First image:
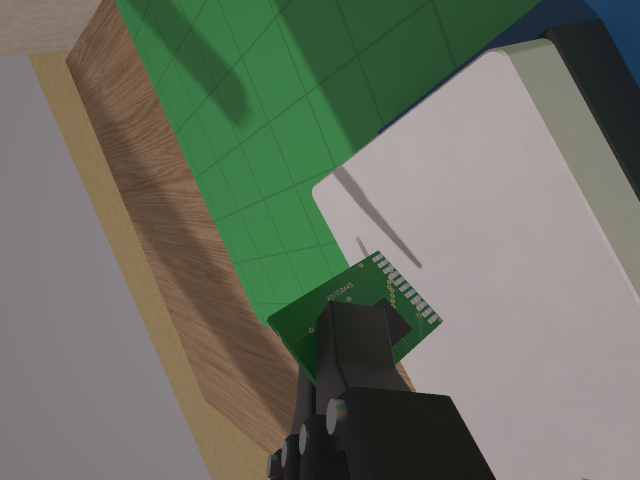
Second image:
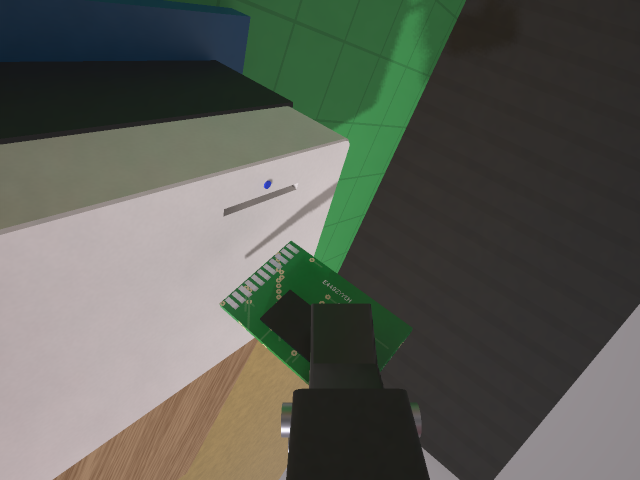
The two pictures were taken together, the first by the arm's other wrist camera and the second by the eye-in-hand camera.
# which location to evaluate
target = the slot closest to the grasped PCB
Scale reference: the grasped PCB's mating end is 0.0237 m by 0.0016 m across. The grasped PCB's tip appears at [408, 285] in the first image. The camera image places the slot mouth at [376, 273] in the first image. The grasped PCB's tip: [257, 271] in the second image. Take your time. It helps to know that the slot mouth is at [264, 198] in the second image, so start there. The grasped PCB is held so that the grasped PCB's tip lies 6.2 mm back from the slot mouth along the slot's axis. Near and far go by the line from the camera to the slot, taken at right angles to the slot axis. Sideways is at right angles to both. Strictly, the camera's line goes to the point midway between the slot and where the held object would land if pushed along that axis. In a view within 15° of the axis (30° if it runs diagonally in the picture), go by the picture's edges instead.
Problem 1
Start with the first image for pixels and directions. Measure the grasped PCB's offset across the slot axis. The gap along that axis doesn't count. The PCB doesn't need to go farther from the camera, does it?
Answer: Yes, it does.
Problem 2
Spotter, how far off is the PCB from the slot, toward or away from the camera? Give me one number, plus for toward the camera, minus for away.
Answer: +14.7 mm
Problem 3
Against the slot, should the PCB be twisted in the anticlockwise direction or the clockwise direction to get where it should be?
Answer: clockwise
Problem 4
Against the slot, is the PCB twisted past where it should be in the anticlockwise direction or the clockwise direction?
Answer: anticlockwise
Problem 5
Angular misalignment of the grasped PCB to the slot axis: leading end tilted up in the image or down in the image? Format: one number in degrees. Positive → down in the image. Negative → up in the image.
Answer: 0
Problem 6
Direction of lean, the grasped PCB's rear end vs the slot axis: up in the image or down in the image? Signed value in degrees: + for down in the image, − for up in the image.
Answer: 0
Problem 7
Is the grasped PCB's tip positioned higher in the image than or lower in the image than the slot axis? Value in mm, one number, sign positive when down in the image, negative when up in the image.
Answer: 7.8
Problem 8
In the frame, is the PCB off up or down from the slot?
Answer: down
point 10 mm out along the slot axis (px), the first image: [353, 288]
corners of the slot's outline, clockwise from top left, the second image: [224, 209], [298, 182], [296, 189], [223, 216]
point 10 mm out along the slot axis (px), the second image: [295, 220]
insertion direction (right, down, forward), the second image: [-0.75, -0.53, 0.39]
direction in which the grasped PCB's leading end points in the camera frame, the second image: [-0.76, -0.53, 0.38]
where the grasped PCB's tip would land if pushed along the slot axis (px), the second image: [239, 257]
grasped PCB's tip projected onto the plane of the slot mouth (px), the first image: [422, 275]
